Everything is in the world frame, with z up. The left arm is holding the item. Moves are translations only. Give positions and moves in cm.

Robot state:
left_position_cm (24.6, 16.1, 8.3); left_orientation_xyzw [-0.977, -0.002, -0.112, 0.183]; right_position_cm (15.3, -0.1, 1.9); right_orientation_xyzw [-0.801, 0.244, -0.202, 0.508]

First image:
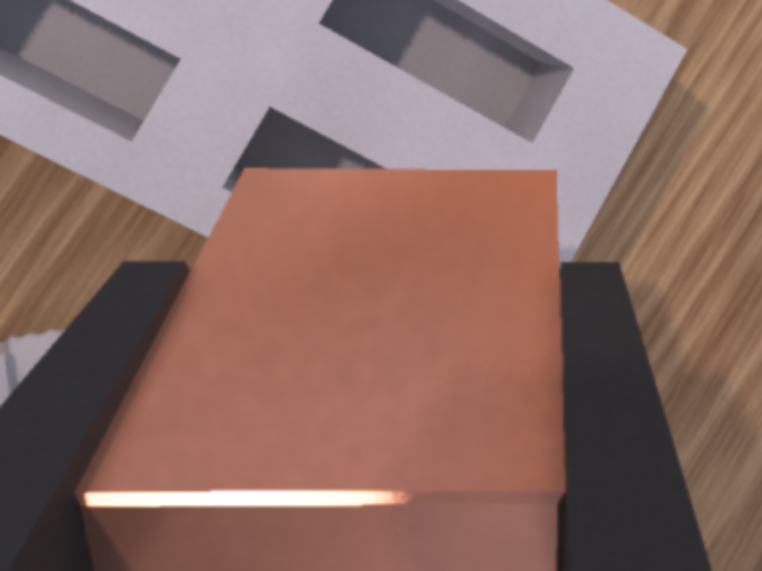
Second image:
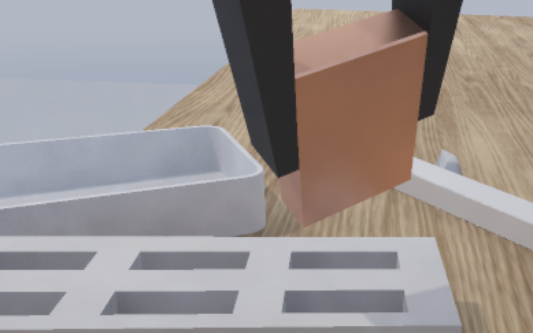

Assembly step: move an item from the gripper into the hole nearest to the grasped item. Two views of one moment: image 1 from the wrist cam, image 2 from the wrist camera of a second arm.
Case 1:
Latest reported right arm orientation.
[-0.801, 0.244, -0.202, 0.508]
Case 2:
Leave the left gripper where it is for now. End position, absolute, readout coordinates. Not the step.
(24.6, 16.1, 8.3)
